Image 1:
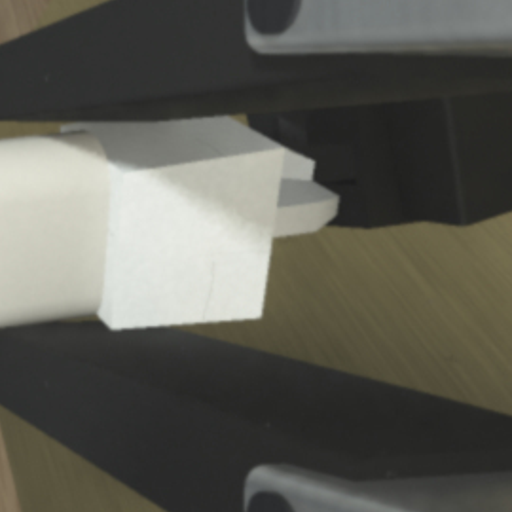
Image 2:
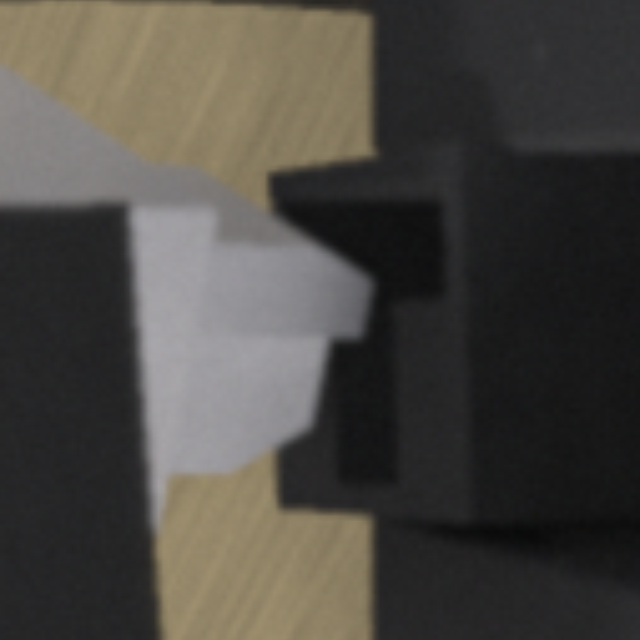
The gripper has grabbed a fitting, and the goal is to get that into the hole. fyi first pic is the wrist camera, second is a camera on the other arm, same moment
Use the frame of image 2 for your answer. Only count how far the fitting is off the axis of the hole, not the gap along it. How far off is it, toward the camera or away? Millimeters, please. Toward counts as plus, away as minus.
-3.4 mm
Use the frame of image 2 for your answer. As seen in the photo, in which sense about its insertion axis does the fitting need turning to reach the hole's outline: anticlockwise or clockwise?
anticlockwise
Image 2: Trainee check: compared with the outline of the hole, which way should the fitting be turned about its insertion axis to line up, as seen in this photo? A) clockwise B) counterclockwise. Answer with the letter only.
B
